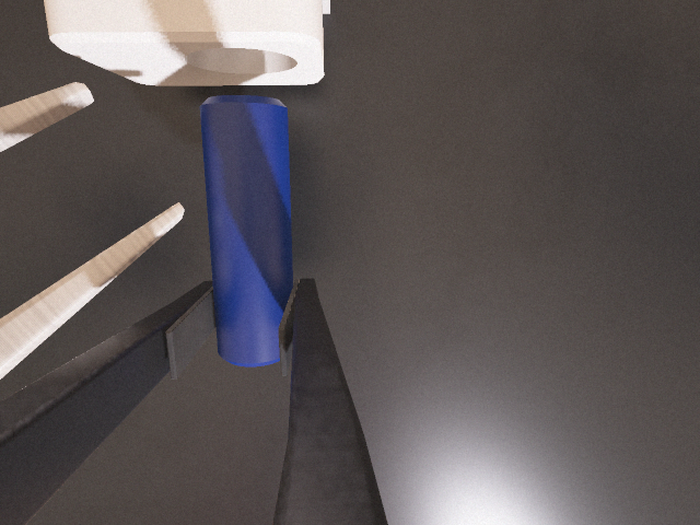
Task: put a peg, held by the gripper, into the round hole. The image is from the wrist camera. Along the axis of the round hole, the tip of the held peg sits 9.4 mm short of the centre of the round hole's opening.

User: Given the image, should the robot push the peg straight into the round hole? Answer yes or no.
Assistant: Yes. It's lined up and straight, so slide it straight in.

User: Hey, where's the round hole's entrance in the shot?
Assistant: (242, 62)

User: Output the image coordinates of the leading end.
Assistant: (244, 100)

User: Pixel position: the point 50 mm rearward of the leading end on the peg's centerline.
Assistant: (254, 286)

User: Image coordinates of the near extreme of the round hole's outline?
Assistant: (241, 48)

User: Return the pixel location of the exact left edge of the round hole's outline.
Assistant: (185, 60)

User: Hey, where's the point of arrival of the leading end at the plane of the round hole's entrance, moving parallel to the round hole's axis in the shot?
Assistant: (241, 61)
